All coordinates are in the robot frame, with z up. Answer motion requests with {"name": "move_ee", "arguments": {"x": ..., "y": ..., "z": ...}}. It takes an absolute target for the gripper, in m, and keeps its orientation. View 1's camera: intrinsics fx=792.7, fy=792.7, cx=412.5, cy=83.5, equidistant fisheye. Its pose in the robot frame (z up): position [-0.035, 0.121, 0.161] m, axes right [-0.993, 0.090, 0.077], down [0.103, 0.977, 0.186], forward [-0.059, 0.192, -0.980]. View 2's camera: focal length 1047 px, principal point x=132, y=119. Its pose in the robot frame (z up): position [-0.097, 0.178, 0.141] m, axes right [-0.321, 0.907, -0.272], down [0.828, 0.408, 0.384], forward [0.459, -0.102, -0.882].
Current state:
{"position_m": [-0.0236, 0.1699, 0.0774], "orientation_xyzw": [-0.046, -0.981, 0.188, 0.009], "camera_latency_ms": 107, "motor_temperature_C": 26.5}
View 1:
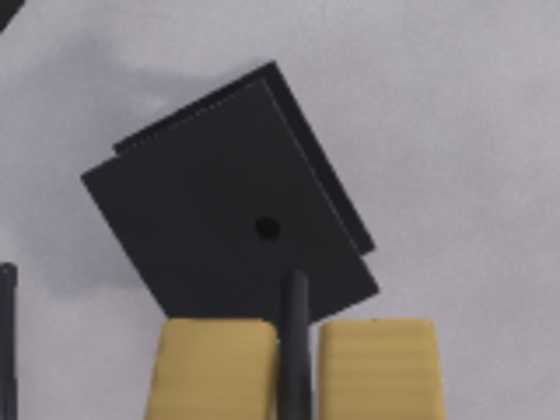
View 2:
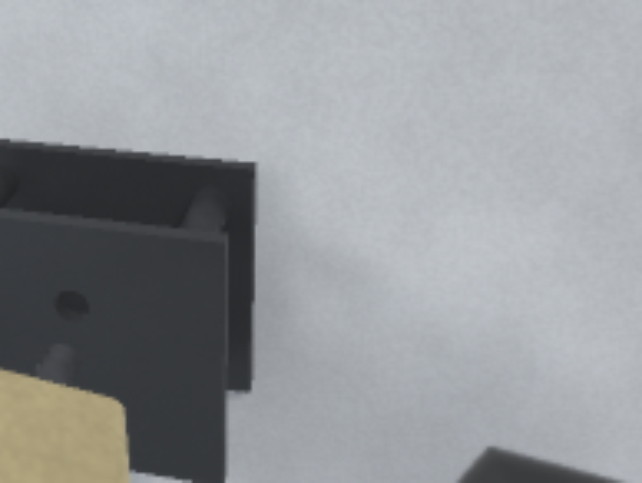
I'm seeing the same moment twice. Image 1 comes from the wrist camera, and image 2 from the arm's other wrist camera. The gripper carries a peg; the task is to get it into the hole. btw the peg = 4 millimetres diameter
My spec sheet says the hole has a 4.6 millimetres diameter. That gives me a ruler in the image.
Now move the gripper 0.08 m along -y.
{"name": "move_ee", "arguments": {"x": -0.0236, "y": 0.0899, "z": 0.0774}}
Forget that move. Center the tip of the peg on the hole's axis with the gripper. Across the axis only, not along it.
{"name": "move_ee", "arguments": {"x": -0.0184, "y": 0.1671, "z": 0.0774}}
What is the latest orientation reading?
[-0.046, -0.981, 0.188, 0.009]
